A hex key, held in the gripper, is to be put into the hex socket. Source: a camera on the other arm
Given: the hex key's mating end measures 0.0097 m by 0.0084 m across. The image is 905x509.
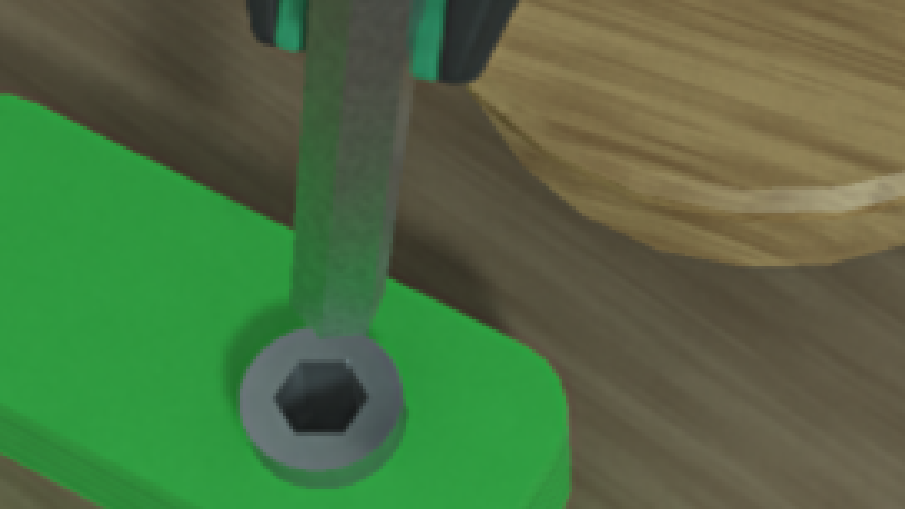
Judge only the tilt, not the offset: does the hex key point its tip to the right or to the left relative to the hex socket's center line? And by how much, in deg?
Left, 8°

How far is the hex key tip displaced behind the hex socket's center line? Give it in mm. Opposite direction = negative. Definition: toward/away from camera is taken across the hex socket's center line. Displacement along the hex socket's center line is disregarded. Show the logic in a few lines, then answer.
Tip at [337, 300], hex socket at [321, 397]
Gap along the axis ≈ 15.1 mm
Pushed straight in, it lands at [353, 375]
Its miss has a component of 14.3 px away from the viewer
Scale that way ≈ 8.27 px/mm
Offset = 14.3 / 8.27 = 1.7 mm
=> 1.7

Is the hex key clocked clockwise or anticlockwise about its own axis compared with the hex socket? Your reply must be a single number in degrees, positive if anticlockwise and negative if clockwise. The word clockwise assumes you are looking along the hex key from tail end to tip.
11

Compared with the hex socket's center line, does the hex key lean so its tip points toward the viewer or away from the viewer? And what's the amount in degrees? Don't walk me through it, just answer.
Away, 7°
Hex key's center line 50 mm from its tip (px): [364, 36]
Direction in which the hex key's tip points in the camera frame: [-0.15, 0.28, 0.95]
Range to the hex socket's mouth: 28.9 cm
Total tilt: 11°
